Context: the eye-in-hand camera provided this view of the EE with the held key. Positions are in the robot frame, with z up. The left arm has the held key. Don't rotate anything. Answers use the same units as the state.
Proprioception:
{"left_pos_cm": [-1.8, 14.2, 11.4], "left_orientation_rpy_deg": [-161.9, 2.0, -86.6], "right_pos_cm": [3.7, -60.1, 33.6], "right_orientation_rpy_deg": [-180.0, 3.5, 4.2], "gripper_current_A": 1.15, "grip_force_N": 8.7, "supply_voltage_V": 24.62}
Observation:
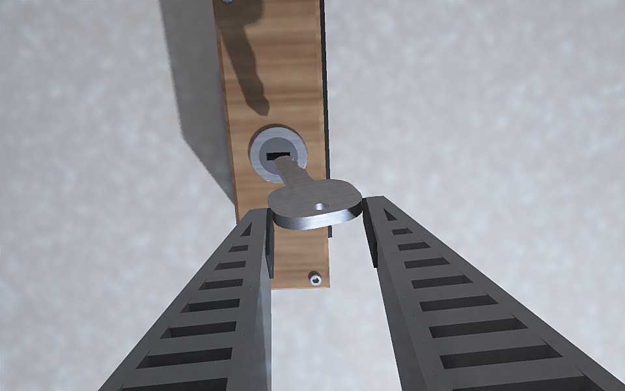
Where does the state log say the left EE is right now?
[-1.8, 14.2, 11.4]

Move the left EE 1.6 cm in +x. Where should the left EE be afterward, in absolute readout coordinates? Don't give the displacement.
[-0.2, 14.2, 11.4]

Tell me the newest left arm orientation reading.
[-161.9, 2.0, -86.6]
